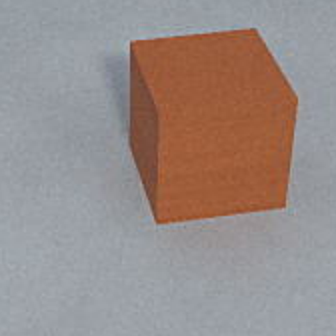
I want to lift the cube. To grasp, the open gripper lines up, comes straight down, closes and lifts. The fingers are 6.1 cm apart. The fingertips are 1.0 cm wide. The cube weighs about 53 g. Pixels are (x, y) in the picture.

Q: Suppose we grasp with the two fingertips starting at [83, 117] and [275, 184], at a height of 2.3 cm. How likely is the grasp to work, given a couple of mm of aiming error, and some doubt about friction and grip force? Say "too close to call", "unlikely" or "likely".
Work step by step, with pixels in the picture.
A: Way in: clear.
The fingers overlap it by 1.6 cm from their tips.
They meet a corner or a slope.
That's too steep for friction to hold.
Answer: unlikely
